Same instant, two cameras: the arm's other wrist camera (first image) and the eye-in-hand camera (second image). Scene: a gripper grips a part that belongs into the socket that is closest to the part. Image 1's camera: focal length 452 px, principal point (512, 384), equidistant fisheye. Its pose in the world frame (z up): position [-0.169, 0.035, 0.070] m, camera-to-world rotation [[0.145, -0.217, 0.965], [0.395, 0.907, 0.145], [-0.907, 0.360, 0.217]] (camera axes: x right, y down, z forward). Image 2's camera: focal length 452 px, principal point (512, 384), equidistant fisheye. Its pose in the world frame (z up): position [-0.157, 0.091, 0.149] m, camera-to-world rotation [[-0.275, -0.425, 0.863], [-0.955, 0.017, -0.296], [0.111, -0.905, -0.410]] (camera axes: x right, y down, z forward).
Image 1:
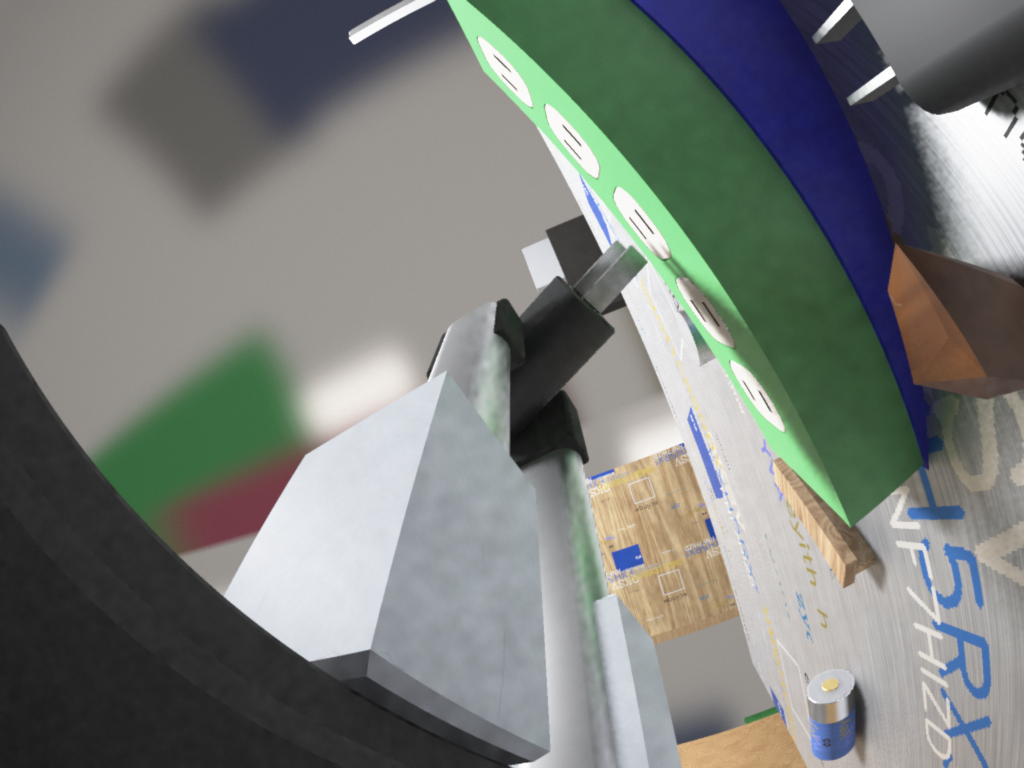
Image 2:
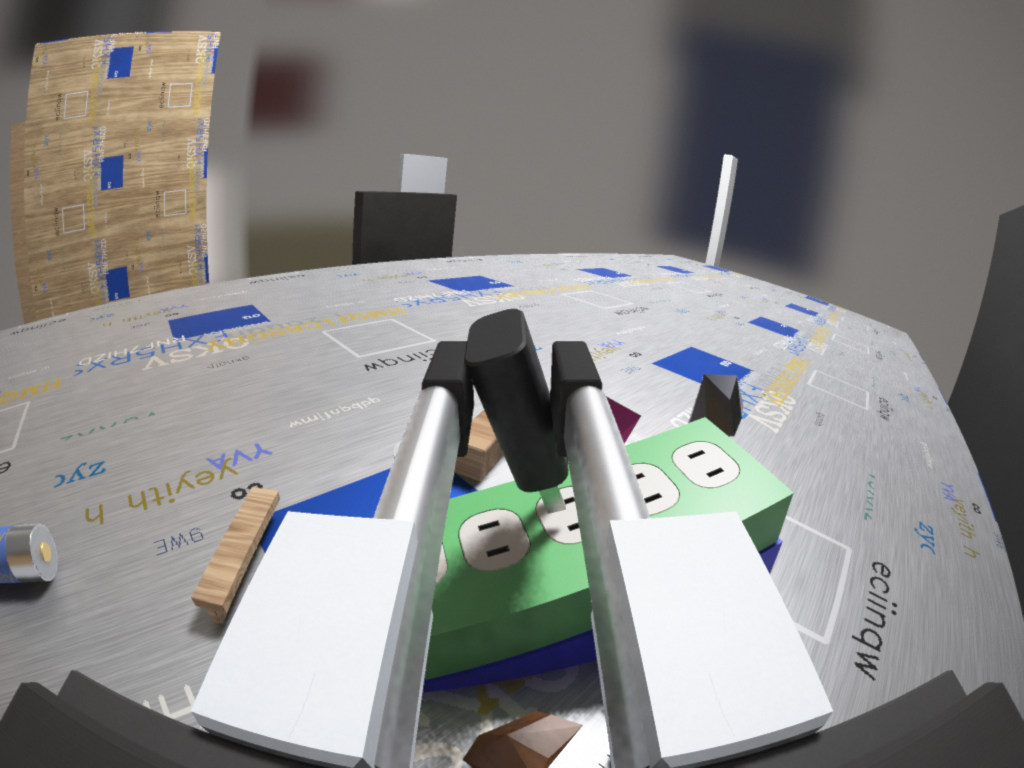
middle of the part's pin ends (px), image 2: (555, 497)
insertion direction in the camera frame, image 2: [0.14, 0.87, 0.47]
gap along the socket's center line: 5 mm
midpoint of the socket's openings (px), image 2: (571, 513)
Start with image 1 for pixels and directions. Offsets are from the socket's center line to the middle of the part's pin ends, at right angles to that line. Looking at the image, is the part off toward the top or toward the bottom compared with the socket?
It's off toward the bottom of the image.
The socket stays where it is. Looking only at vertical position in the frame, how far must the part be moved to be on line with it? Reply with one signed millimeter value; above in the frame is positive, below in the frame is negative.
+4 mm
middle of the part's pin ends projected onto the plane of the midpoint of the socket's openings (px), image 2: (556, 508)
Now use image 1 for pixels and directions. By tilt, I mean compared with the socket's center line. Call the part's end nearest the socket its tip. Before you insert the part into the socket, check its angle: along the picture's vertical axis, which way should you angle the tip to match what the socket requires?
Down
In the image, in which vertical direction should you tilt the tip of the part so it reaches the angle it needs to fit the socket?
Down
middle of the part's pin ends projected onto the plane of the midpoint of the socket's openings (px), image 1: (647, 238)
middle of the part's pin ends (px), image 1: (632, 249)
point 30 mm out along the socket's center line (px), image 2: (565, 444)
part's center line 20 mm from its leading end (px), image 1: (582, 303)
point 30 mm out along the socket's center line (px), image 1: (550, 294)
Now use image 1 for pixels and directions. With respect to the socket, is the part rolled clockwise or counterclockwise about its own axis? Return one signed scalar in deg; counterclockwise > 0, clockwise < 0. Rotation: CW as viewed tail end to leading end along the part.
-16
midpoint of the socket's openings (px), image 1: (640, 225)
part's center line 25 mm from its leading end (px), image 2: (535, 444)
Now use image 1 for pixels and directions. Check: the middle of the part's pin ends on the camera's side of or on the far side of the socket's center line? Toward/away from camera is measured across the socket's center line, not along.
far side
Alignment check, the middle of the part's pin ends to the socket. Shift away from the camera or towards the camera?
towards
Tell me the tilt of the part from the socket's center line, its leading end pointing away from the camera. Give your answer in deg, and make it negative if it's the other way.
0
